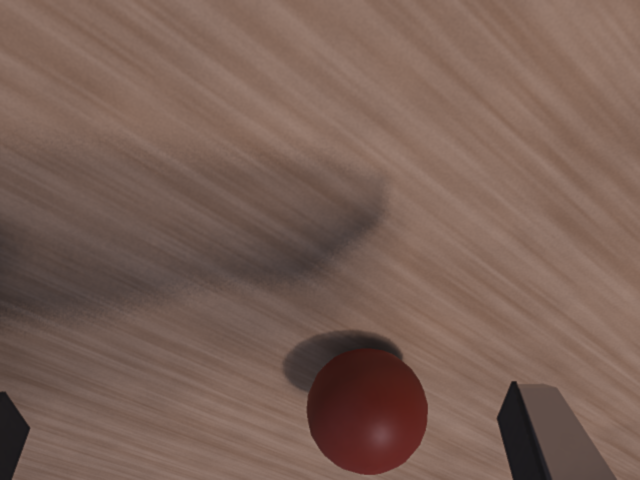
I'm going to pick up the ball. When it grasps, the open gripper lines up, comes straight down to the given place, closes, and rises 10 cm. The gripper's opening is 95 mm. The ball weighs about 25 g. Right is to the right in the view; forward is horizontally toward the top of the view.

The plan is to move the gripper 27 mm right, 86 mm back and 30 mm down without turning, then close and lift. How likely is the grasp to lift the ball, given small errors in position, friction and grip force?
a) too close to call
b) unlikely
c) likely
b
